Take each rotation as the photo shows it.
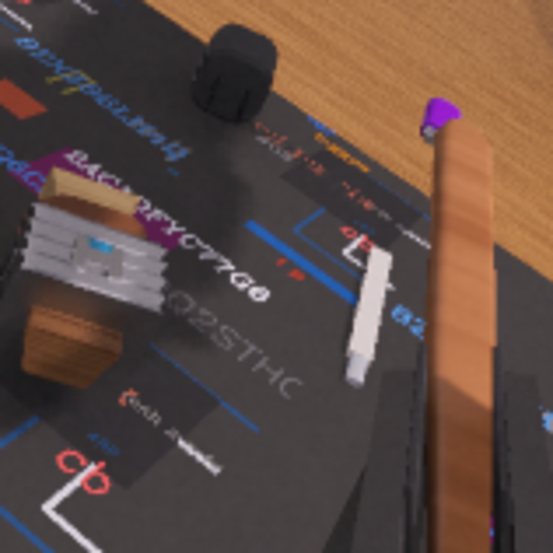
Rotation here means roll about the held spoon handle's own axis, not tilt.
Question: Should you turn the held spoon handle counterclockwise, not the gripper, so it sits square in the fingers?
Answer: Yes
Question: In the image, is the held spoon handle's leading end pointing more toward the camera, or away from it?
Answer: Away
